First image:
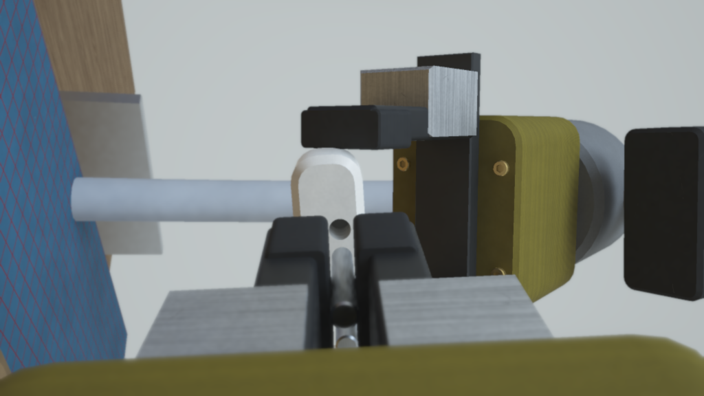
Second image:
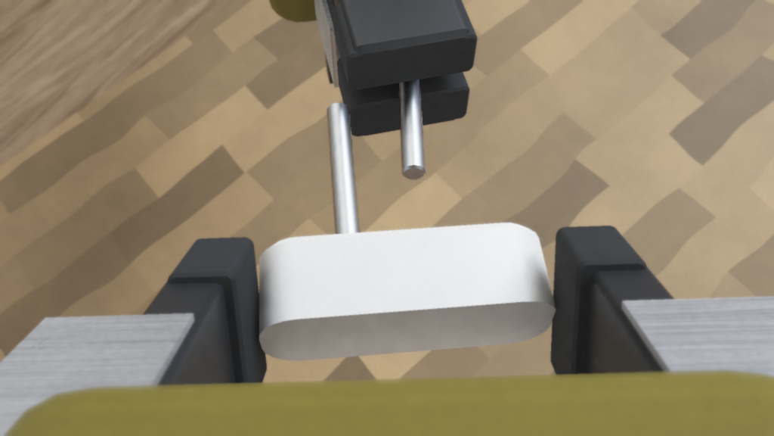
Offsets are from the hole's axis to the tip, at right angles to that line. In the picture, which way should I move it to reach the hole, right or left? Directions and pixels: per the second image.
right

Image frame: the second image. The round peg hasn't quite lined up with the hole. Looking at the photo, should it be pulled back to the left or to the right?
It should be pulled back to the right.

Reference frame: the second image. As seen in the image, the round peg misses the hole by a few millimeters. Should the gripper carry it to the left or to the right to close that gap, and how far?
To the right, 2.4 mm

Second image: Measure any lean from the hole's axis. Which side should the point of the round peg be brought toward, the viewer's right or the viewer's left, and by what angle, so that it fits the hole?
The viewer's right, 4°
